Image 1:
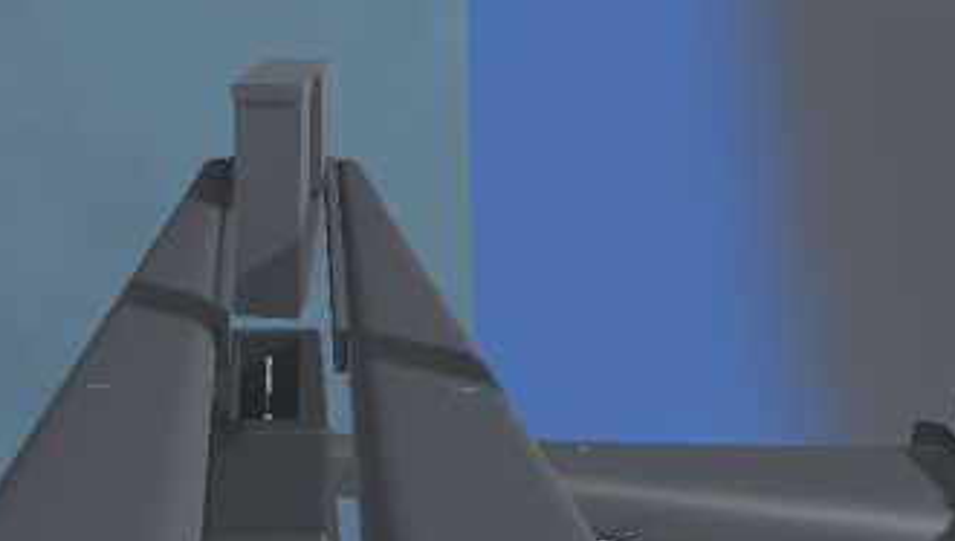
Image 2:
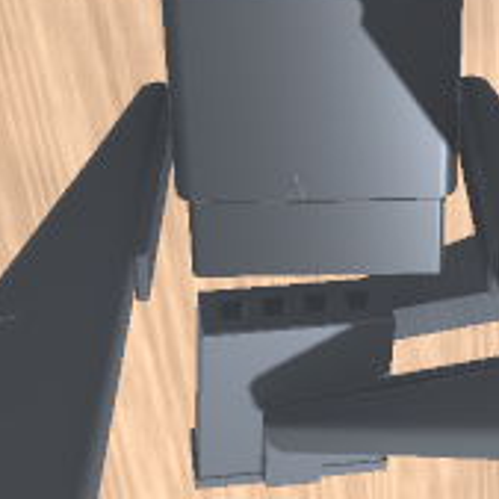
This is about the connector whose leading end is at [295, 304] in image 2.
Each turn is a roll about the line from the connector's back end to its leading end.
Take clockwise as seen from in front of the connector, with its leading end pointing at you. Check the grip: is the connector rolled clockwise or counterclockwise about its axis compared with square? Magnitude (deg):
8° counterclockwise
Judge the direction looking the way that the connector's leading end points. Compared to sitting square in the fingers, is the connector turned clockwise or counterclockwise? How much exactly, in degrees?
8° clockwise
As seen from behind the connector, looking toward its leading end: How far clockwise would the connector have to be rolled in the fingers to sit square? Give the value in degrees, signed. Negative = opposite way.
-8
